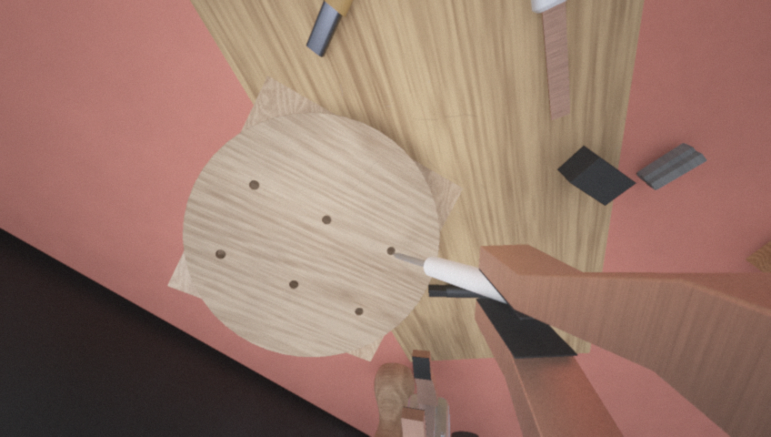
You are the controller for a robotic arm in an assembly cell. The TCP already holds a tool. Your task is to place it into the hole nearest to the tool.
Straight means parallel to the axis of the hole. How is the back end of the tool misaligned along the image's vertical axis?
Tilted up
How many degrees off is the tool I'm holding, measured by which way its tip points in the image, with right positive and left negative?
-21°
